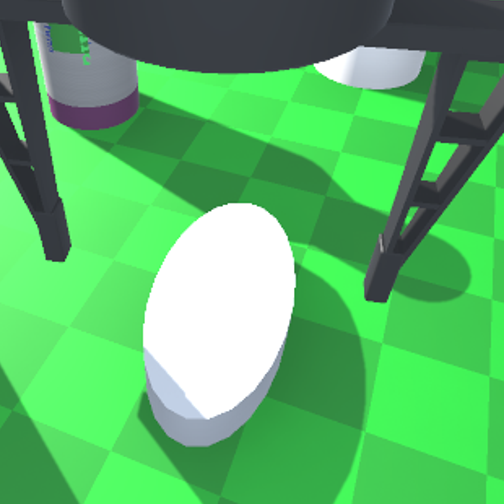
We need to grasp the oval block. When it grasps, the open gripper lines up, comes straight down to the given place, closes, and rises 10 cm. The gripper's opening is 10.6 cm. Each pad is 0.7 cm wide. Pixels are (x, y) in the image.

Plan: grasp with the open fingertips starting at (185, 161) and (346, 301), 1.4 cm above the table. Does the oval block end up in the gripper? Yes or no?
No
